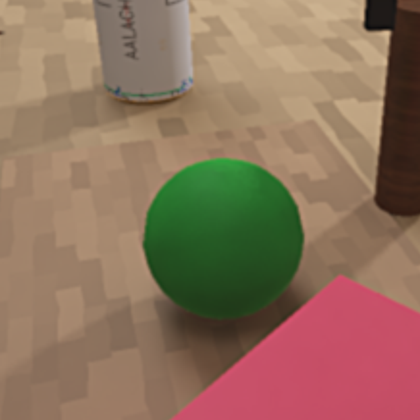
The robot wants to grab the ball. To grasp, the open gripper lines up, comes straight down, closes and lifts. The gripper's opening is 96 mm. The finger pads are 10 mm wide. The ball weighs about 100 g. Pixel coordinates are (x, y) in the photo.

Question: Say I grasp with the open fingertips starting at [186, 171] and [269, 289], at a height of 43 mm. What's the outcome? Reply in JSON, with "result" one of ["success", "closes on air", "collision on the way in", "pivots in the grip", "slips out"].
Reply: {"result": "success"}
